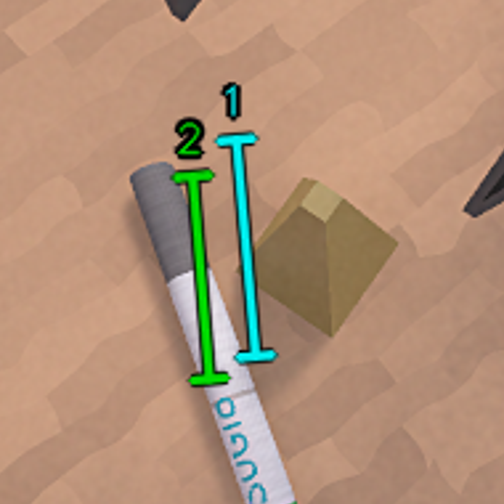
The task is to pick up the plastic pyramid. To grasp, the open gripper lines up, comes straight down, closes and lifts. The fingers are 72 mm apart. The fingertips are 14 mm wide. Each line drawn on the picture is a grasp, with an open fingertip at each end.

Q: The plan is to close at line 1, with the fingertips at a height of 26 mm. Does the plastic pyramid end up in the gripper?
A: No.
